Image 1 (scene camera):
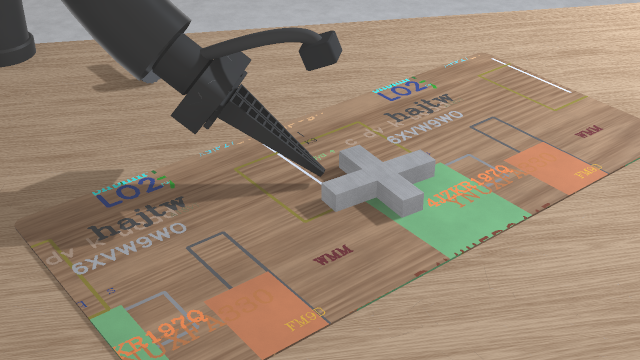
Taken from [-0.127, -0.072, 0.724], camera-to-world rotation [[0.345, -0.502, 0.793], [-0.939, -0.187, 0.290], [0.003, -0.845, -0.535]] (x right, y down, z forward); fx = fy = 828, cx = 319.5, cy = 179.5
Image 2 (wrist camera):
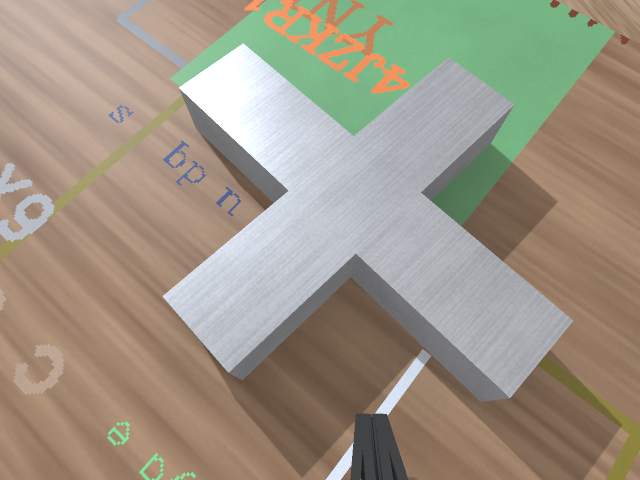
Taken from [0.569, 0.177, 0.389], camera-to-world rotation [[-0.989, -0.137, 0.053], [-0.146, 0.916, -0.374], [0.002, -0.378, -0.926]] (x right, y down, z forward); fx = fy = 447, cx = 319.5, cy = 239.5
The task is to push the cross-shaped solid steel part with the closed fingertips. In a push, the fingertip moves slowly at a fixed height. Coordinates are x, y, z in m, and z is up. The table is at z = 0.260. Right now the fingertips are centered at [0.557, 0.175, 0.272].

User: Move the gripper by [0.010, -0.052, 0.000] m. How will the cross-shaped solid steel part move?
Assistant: It slides along with almost no turn.

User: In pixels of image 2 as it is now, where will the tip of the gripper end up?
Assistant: [353, 223]
